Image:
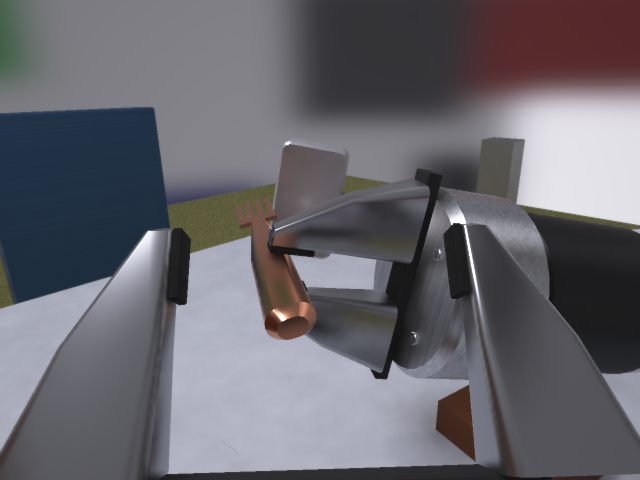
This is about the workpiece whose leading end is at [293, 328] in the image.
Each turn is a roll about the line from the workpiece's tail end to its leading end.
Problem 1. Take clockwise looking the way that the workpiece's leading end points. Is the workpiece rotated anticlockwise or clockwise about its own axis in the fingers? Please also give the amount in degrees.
clockwise, 23.6°
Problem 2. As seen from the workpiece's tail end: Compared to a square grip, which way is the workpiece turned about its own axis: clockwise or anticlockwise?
clockwise
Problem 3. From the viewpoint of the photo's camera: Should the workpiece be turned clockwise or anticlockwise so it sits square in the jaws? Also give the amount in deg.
clockwise, 23.6°
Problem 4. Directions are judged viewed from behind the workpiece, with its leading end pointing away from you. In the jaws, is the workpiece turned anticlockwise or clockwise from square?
clockwise
